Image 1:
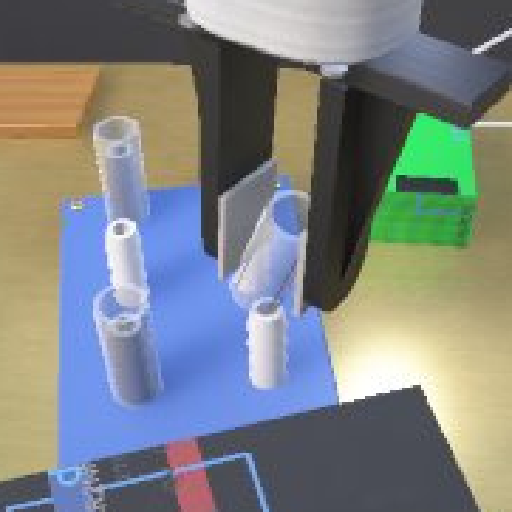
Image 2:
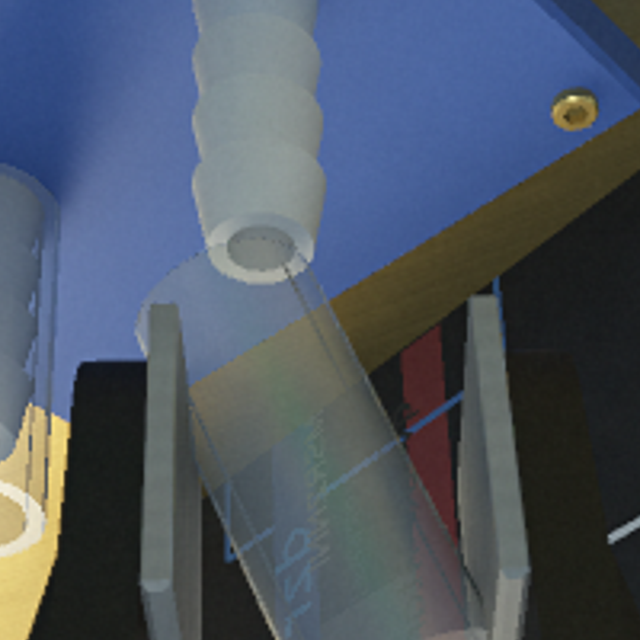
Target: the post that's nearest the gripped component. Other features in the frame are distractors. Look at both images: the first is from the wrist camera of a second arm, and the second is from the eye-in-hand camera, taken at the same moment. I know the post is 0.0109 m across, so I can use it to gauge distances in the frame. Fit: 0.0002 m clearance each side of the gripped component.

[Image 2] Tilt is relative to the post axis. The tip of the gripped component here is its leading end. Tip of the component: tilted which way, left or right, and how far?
21° to the left
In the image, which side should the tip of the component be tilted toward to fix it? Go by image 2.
Right
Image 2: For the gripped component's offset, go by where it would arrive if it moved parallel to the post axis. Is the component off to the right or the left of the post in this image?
The left
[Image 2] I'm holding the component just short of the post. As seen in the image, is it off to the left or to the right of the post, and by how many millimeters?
To the left, 3.0 mm
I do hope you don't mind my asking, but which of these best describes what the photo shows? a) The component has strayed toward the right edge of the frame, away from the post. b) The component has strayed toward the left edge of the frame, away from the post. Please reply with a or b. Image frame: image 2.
b
